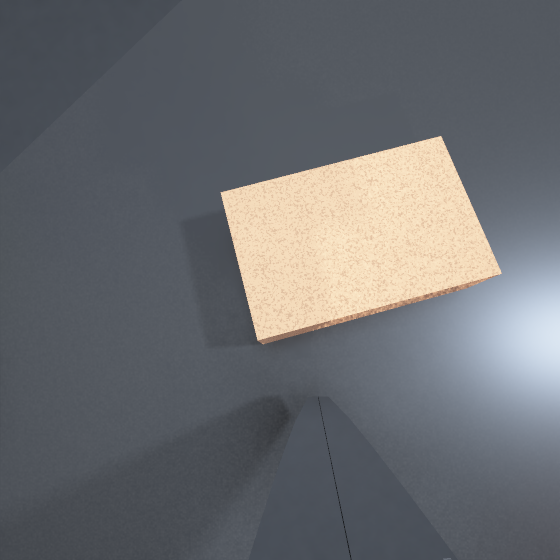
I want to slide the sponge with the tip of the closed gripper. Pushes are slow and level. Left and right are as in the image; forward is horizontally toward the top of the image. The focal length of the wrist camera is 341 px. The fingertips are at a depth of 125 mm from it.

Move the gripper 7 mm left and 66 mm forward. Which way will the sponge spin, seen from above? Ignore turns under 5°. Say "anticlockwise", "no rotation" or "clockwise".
clockwise

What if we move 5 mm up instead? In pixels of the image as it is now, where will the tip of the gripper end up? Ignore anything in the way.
[319, 406]
